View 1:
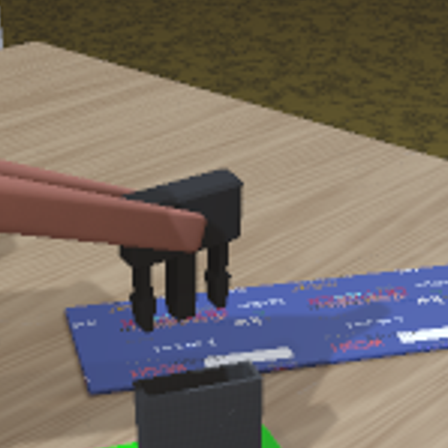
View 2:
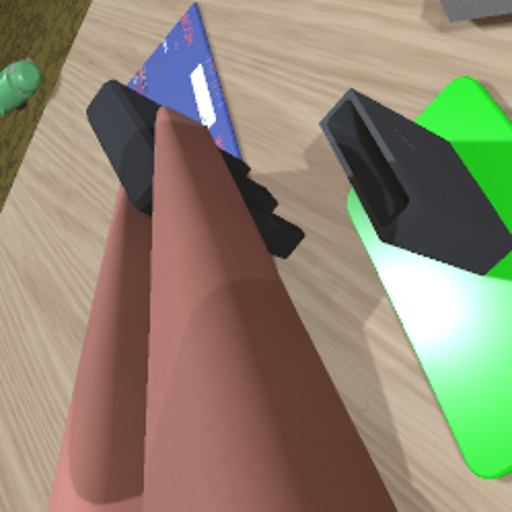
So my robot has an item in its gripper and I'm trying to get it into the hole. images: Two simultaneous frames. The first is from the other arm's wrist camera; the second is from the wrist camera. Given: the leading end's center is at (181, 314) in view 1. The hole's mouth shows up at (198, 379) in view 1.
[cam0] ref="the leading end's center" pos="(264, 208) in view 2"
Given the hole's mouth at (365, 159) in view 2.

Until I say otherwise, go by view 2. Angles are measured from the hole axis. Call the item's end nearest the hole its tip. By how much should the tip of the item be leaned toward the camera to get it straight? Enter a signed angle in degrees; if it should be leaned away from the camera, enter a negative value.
3.8°
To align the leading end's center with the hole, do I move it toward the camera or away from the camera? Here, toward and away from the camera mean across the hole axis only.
toward
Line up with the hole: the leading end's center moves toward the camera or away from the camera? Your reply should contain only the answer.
toward
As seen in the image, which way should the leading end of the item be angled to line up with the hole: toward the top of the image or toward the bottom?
top
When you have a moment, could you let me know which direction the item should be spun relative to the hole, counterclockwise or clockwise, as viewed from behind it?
Clockwise
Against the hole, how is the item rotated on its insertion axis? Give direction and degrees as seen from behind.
Anticlockwise 13.4°
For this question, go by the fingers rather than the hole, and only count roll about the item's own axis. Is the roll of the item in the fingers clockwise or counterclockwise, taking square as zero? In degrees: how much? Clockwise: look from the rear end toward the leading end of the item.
clockwise, 0.2°
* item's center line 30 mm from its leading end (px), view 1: (180, 210)
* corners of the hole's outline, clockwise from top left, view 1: (139, 382), (246, 363), (256, 376), (147, 396)
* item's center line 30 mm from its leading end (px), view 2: (146, 149)
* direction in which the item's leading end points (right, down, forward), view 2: [0.73, 0.42, 0.53]
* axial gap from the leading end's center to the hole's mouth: 9 mm
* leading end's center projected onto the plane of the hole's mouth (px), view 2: (297, 219)
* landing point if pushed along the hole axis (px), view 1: (182, 344)
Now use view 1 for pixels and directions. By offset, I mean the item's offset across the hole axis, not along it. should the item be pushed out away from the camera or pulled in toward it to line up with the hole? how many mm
pulled in toward the camera, 19 mm
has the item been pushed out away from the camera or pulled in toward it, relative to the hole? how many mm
pushed out away from the camera, 19 mm
